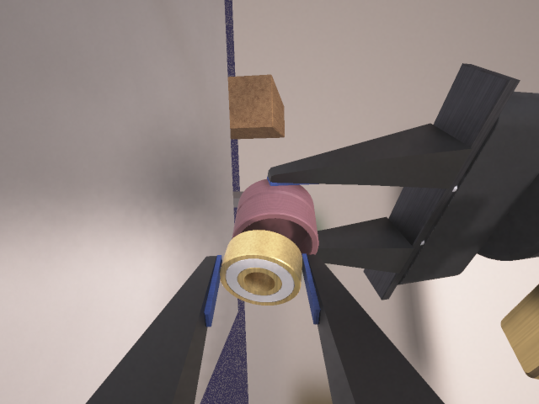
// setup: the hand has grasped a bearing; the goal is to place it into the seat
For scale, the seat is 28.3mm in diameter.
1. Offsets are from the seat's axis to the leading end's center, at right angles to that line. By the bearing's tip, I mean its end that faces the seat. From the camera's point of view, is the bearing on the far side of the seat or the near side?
The near side
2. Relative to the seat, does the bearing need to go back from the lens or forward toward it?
Back from the lens, 2.3 mm.
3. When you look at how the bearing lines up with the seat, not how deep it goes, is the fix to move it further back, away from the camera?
Yes
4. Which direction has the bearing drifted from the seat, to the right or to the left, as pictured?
It has drifted to the left.
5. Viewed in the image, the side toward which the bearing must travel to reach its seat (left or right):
Right
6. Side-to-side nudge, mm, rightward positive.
3.9 mm
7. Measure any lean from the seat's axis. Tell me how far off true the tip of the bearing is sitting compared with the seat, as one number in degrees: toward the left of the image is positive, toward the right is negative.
-6°
